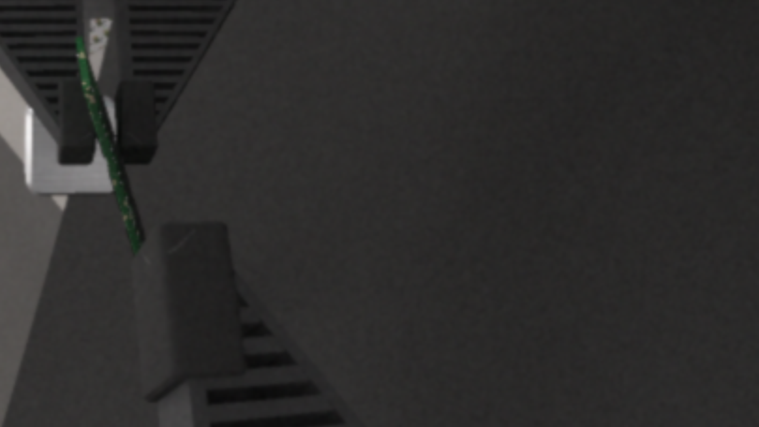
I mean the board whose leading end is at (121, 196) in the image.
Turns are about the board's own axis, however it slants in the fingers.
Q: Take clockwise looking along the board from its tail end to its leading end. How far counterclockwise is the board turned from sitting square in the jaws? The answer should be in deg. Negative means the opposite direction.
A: -19
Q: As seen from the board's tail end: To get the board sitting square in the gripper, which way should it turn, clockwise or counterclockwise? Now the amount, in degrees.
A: Counterclockwise, 19°
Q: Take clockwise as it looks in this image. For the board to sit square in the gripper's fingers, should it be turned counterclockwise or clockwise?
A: Clockwise
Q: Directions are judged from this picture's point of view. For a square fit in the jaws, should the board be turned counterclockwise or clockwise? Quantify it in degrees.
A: Clockwise, 19°
